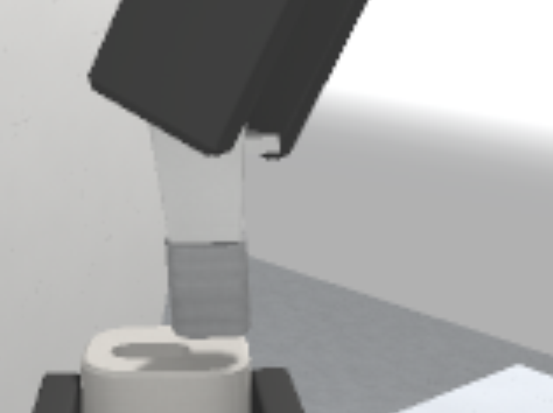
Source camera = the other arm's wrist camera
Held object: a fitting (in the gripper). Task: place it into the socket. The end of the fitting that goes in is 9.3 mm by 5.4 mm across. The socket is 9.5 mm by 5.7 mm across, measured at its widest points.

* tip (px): (211, 328)
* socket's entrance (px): (150, 350)
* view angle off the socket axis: 72 deg
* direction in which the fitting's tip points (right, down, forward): [0.10, 0.92, 0.37]
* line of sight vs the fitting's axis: 63 deg
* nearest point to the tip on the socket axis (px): (149, 328)
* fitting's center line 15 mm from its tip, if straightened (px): (209, 203)
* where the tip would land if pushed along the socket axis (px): (212, 350)

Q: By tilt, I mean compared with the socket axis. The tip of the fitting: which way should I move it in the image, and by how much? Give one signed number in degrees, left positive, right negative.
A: 3°

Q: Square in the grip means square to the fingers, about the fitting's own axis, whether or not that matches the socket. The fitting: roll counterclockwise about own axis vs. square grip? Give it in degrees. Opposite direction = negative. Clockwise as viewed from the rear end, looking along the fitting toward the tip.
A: 23

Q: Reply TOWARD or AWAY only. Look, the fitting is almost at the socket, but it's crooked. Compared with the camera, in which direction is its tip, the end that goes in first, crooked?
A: AWAY

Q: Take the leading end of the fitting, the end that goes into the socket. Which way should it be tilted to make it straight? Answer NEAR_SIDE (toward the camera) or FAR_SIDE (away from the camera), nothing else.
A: NEAR_SIDE

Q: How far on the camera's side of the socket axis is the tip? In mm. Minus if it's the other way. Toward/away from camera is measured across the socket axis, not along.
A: 0.3
